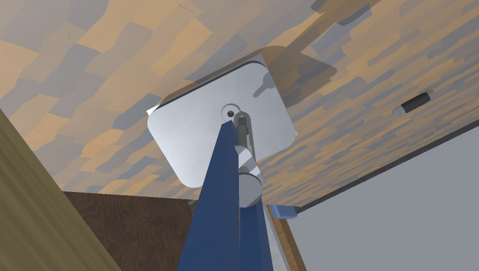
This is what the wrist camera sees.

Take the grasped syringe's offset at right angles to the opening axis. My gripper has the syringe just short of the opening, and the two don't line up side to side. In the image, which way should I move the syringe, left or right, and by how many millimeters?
Left, 7.2 mm
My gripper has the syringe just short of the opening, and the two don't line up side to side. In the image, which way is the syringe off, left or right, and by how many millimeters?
Right, 7.2 mm
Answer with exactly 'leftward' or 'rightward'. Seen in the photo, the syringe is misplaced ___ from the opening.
rightward
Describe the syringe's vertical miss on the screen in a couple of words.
Too far up
